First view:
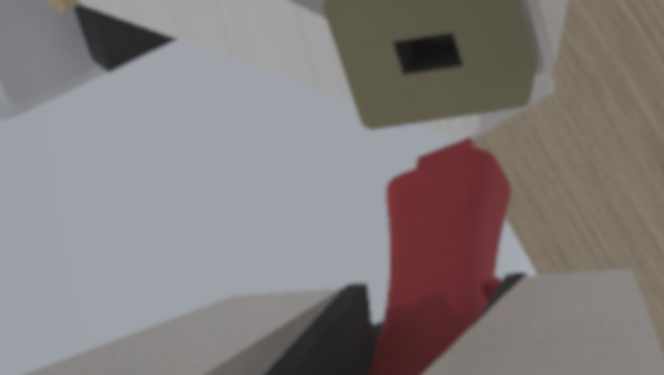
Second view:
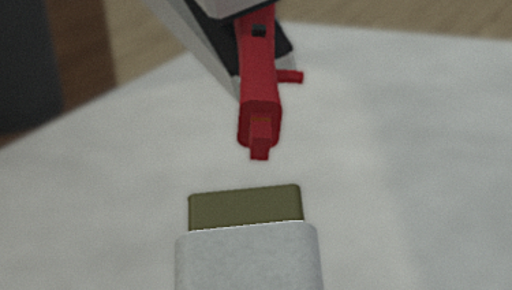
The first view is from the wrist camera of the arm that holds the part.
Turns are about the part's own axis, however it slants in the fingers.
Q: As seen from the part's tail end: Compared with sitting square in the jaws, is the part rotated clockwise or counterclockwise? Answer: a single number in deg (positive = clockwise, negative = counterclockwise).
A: -16
